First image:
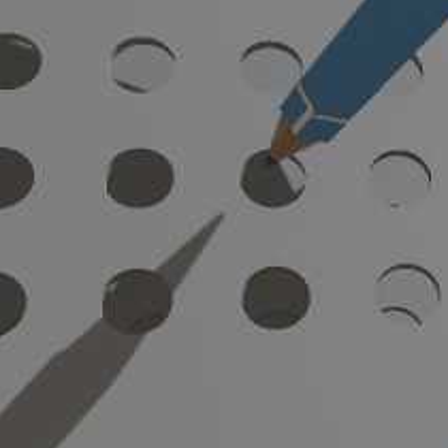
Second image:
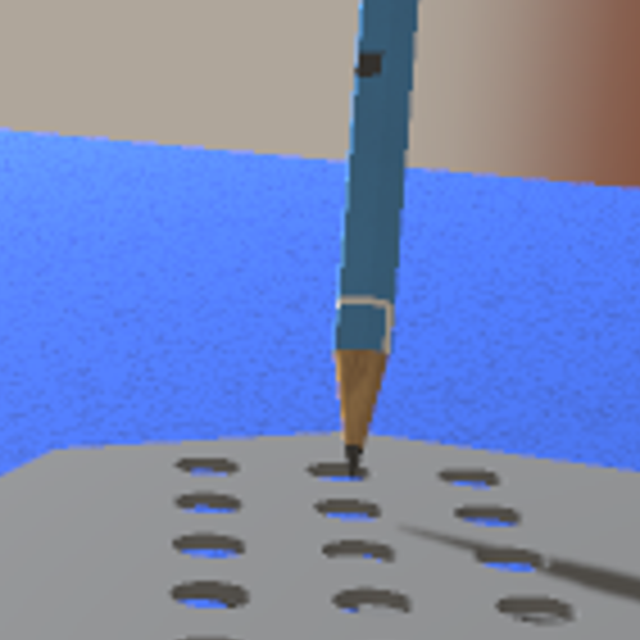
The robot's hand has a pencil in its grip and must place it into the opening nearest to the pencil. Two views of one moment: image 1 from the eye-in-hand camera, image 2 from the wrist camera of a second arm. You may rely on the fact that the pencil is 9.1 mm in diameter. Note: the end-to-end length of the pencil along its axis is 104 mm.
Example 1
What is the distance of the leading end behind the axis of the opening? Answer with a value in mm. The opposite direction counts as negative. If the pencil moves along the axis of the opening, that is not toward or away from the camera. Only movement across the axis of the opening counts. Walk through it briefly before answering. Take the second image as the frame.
The second image: leading end at (351, 477), opening at (349, 509)
The first image: leading end at (267, 163), opening at (273, 178)
Let g be the gap along the axis, d the offset away from the second image's camera, and s the offset to the right in the second image
s ≈ 0.0 mm
In the second image it looks 4.4 mm out along the axis: 0.96 g + 0.28 d = 4.4
In the first image it looks -0.7 mm across the axis (right is positive): 0.99 d - 0.12 s = -0.7
Solving: g = 4.8 mm, d = -0.7 mm
=> -0.7

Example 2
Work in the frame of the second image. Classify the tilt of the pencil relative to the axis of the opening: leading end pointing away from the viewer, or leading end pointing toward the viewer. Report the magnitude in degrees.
toward, 21°
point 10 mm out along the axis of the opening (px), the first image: (271, 147)
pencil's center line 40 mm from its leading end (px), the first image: (383, 32)
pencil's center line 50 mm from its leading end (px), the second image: (379, 126)
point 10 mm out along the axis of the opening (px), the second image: (354, 440)
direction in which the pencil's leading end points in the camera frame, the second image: [-0.09, 0.99, -0.07]
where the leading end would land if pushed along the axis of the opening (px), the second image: (349, 510)
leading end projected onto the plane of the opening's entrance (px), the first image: (268, 177)
